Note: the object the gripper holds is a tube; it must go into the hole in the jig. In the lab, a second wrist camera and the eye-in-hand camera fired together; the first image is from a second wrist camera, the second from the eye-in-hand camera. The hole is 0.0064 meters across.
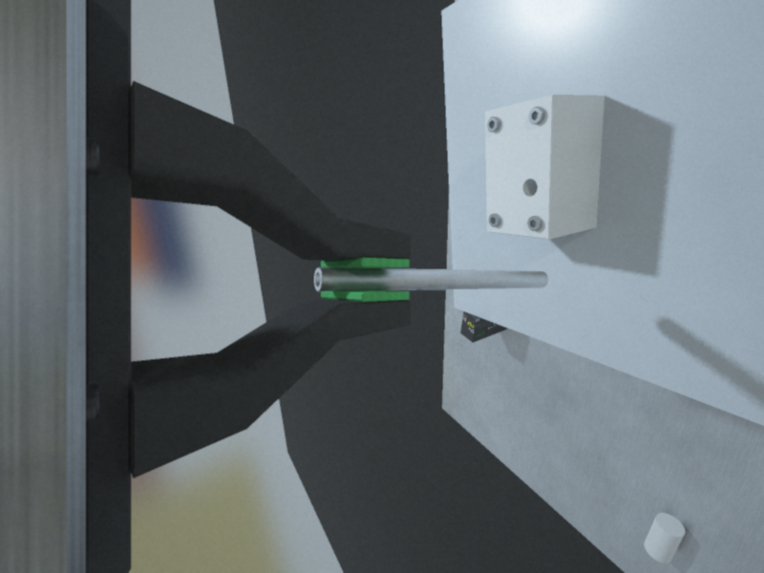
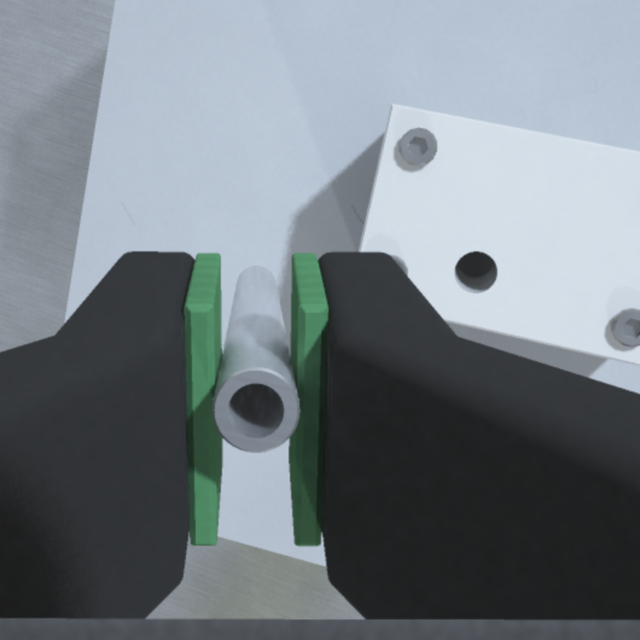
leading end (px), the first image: (541,279)
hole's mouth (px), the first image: (530,187)
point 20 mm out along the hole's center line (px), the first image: (489,193)
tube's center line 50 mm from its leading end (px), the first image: (425,279)
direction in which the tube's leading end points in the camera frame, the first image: [0.88, 0.00, 0.47]
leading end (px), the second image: (256,285)
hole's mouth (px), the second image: (475,272)
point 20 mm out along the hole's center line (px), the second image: (476,287)
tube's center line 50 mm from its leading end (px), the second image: (256,336)
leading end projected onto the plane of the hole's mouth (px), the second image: (262,282)
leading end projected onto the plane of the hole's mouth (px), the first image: (548,277)

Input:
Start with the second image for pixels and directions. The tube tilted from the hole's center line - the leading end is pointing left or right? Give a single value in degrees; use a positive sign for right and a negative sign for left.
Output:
-12.4

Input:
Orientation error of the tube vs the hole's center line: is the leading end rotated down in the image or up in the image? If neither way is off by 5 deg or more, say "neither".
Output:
neither

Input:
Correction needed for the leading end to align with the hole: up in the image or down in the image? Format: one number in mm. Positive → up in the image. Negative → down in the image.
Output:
2.3
